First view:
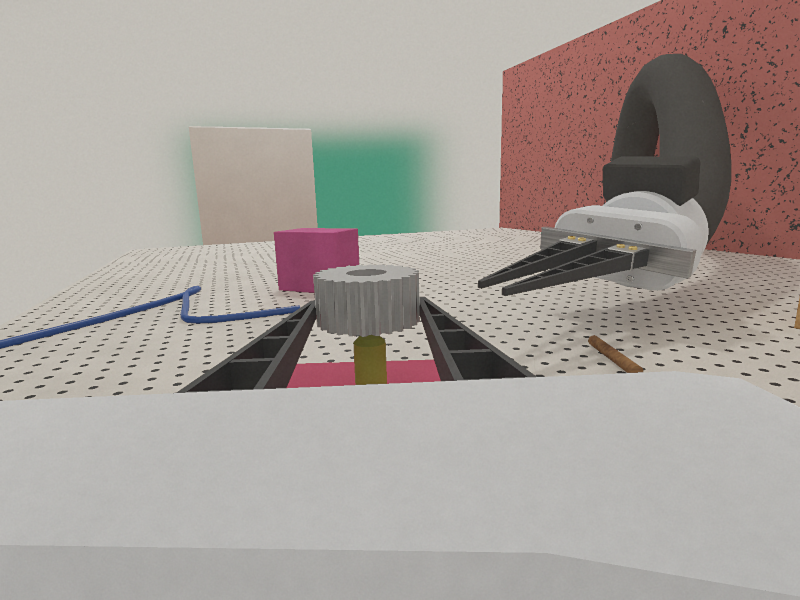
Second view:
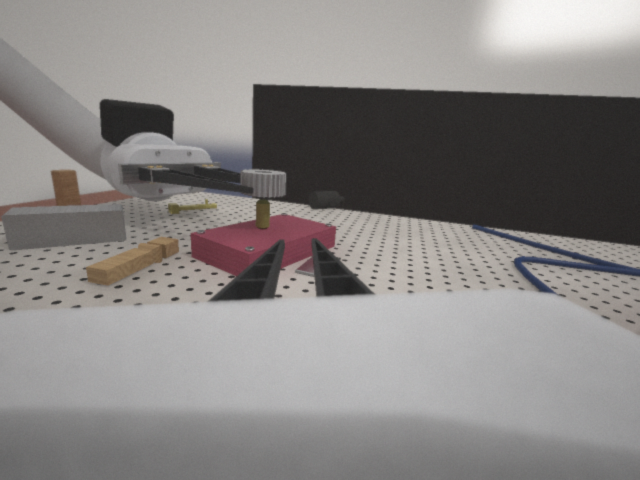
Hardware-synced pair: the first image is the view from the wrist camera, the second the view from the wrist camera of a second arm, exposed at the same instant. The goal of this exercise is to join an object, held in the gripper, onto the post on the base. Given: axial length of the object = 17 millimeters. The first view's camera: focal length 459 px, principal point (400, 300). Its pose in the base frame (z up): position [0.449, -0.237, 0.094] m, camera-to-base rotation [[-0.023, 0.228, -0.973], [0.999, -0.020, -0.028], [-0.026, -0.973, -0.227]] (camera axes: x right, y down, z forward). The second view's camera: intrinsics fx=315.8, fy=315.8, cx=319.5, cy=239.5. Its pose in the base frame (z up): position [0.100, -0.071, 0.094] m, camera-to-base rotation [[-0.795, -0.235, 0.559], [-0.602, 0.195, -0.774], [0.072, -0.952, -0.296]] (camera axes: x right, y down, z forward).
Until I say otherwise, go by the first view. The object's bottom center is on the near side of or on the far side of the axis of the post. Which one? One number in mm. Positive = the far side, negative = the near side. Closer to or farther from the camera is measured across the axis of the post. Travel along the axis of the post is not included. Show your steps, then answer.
The first view: bottom at (368, 321), post at (369, 336)
The second view: bottom at (263, 193), post at (263, 200)
Let g be the gap along the axis, d the offset away from the first view's camera, and s the offset to the right in the first view
s ≈ 0.0 mm
In the first view it looks 5.5 mm out along the axis: 0.95 g + 0.3 d = 5.5
In the second view it looks -0.1 mm across the axis (right is positive): 0.76 d - 0.65 s = -0.1
Solving: g = 5.8 mm, d = -0.1 mm
So: -0.1
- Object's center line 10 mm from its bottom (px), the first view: (367, 293)
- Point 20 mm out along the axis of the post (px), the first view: (366, 281)
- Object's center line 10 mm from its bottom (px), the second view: (263, 181)
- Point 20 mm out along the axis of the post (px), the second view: (263, 176)
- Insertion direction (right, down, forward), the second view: [-0.07, 0.95, 0.30]
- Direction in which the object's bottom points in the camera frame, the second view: [-0.07, 0.95, 0.30]
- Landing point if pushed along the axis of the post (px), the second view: (263, 200)
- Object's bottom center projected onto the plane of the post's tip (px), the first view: (369, 336)
